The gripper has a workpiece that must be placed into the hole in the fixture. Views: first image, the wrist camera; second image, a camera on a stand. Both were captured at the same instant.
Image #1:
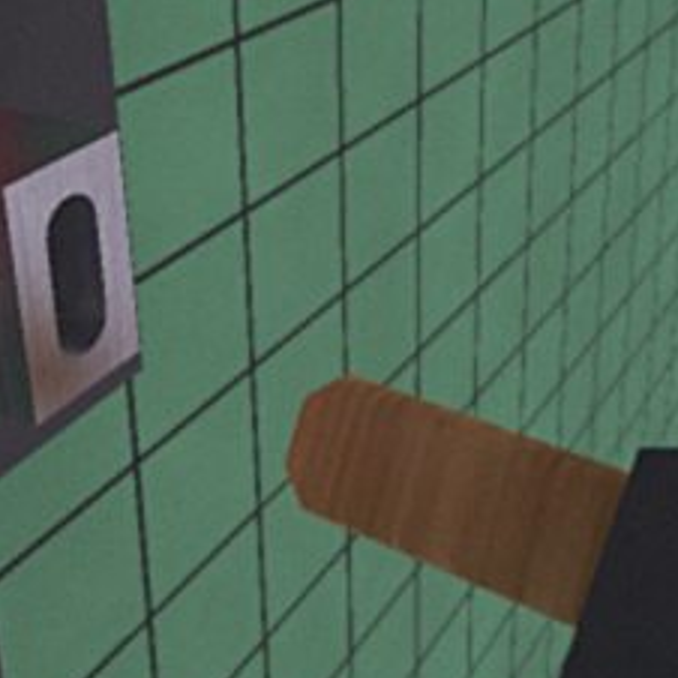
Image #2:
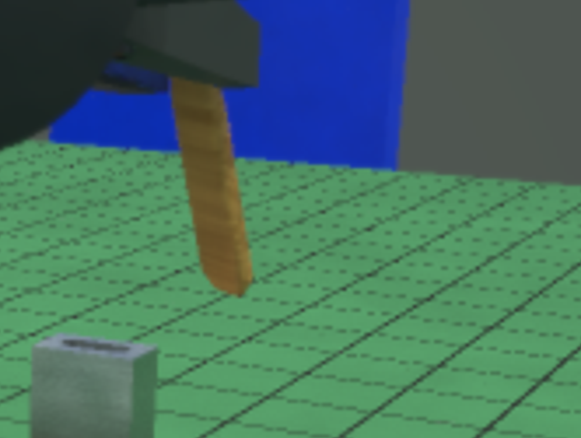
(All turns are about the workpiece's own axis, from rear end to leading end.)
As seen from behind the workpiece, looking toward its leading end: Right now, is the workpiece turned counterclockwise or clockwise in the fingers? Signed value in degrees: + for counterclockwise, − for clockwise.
-31
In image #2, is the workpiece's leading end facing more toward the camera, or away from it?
away
